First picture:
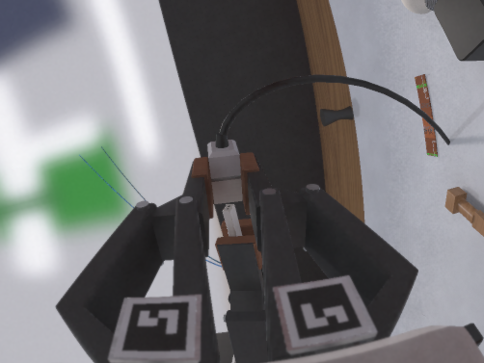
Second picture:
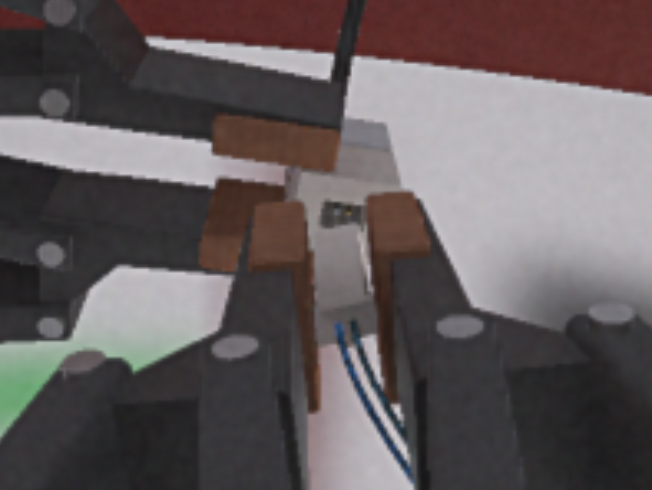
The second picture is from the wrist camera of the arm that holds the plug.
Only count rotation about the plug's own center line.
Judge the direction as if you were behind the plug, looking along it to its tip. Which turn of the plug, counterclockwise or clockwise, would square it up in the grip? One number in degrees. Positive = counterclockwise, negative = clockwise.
-9
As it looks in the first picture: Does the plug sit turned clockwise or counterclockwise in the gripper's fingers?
clockwise
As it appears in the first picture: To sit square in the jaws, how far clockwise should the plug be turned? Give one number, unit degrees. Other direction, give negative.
-9
